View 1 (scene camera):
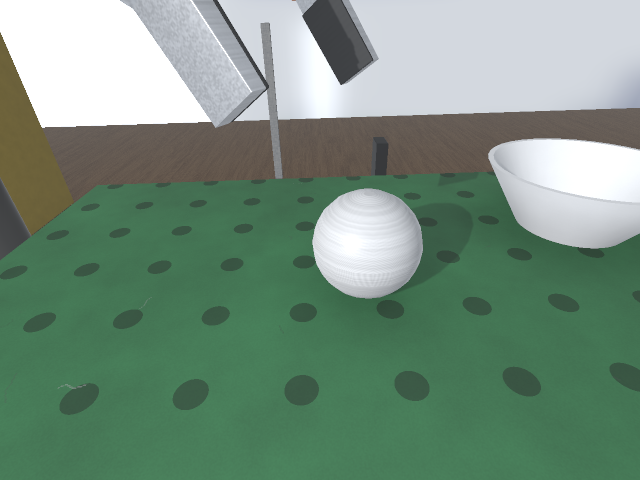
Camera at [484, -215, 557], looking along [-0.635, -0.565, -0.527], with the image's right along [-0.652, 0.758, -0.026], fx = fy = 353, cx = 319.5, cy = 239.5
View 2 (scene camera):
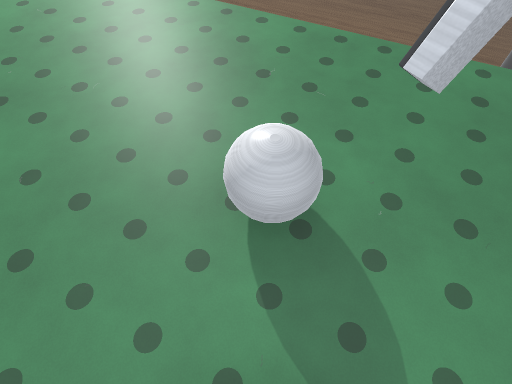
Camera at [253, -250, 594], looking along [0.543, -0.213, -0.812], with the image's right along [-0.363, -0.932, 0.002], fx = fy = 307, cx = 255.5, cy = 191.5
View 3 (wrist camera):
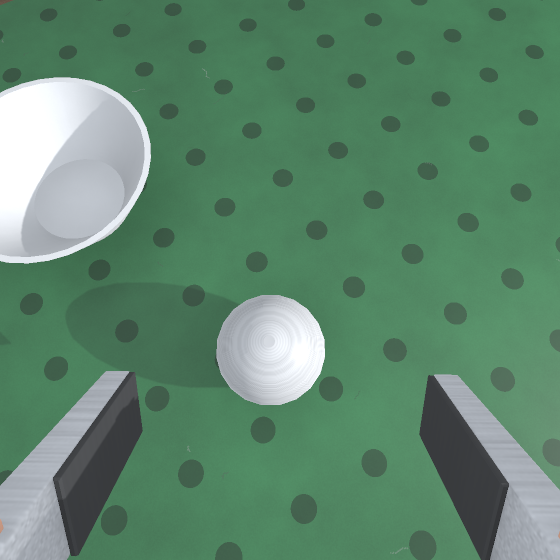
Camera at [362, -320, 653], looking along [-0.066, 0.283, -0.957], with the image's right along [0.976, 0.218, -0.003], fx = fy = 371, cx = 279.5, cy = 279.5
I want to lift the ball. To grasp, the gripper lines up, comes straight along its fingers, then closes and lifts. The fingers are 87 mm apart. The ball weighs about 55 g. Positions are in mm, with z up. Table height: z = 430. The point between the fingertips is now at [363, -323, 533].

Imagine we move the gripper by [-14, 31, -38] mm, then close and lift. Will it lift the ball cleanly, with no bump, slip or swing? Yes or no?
No

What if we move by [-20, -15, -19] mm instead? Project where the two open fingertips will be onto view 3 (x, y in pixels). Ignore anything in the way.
[91, 431] and [340, 434]

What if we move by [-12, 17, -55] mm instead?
[170, 354] and [358, 356]
